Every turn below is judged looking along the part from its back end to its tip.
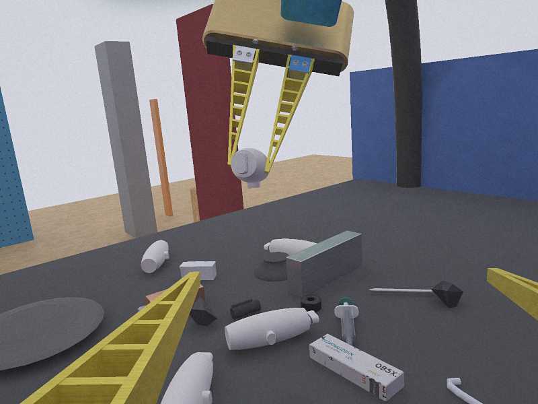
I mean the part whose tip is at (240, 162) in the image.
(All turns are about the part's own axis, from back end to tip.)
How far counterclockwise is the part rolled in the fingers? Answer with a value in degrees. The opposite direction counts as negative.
-13
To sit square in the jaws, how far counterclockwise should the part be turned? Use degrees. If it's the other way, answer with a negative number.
13
